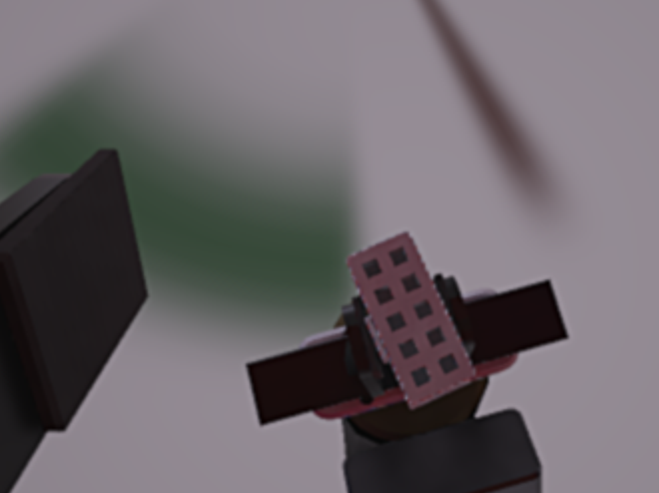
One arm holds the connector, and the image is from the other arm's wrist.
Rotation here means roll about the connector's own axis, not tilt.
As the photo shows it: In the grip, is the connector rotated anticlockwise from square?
Yes
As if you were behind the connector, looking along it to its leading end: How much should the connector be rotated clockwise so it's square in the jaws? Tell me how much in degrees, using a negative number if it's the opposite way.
-8.9
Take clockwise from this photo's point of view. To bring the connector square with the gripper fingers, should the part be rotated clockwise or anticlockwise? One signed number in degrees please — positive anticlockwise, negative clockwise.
-8.9
